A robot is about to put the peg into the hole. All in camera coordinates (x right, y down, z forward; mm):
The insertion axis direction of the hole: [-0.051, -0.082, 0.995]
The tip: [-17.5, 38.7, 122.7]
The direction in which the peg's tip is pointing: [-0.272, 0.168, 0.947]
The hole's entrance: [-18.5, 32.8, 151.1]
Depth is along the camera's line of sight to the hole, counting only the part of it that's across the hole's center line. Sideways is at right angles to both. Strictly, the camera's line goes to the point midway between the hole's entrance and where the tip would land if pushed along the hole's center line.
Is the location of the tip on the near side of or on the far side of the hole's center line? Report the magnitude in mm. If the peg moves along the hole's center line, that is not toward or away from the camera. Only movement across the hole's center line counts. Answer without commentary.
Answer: 3 mm to the far side
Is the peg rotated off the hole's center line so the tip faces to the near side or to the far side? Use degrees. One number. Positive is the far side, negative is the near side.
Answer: 17.2
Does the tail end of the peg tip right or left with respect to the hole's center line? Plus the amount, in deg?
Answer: 9.3° right
